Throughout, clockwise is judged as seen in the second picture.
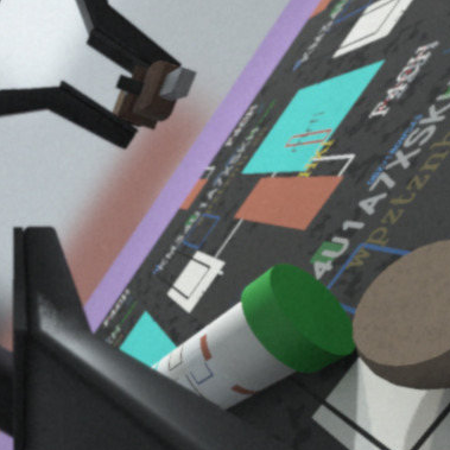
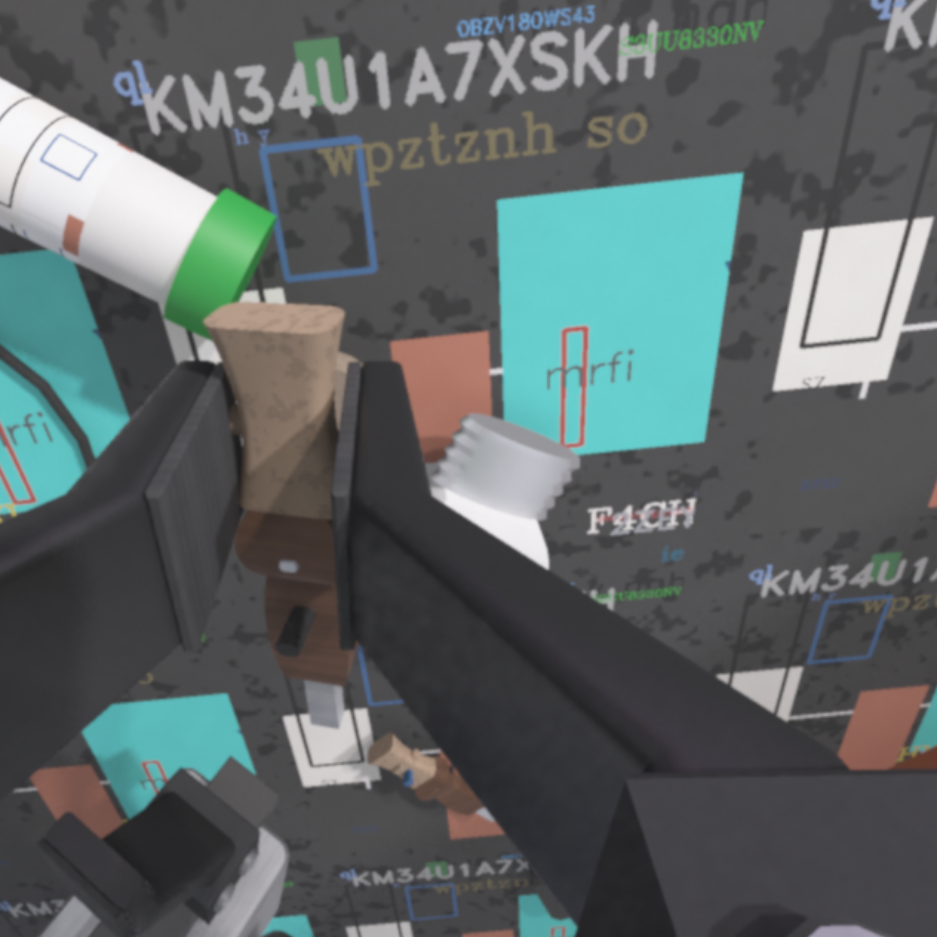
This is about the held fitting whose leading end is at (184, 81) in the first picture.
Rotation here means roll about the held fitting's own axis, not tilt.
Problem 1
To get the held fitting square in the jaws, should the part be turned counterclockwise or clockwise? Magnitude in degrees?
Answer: Counterclockwise, 13 deg
